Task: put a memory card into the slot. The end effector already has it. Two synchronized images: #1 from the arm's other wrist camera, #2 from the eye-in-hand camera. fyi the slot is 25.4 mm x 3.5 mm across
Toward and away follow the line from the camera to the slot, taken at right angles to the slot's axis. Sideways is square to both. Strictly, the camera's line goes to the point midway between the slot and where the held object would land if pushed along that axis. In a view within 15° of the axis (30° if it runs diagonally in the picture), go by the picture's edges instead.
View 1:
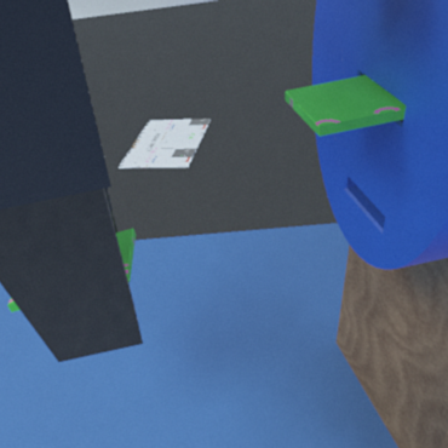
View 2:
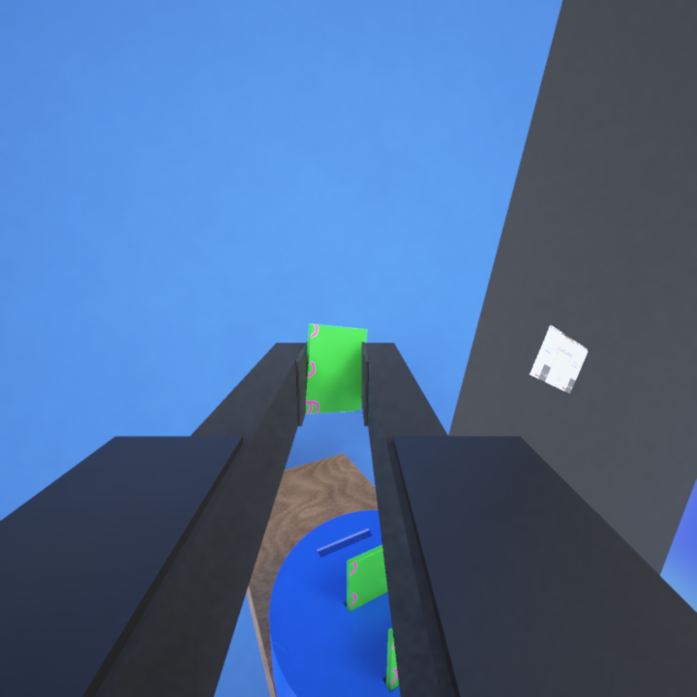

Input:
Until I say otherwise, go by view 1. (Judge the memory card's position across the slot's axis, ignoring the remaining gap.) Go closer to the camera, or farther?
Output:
Farther.
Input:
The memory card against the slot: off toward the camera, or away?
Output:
toward the camera
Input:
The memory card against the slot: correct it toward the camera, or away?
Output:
away
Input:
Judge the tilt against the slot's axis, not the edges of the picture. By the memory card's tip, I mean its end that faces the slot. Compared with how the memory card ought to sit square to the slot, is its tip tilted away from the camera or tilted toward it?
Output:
Toward it
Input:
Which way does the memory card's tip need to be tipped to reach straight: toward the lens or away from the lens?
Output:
Away from the lens, by 13°.
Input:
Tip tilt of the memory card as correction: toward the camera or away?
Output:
As correction, the tip should be tilted 13° away from the camera.
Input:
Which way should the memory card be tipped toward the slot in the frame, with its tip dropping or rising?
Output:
dropping
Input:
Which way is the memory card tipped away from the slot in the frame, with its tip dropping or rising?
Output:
rising
